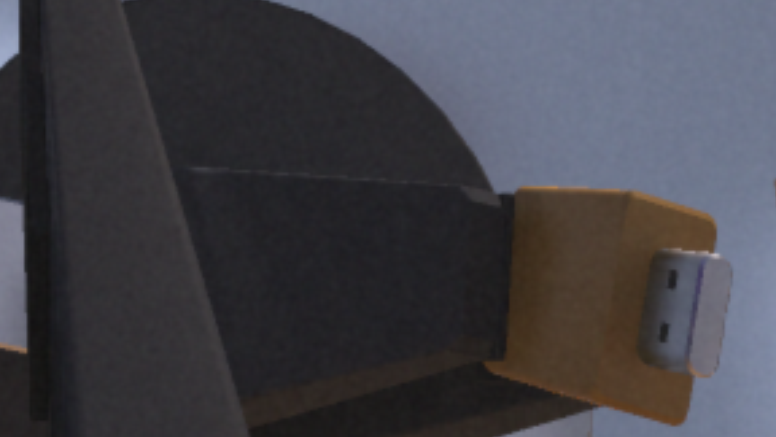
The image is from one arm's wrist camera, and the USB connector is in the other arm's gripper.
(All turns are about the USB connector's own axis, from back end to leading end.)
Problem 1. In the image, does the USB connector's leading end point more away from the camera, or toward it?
Toward

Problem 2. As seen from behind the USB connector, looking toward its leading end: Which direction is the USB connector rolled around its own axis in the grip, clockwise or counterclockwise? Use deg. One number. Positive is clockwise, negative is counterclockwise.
-5
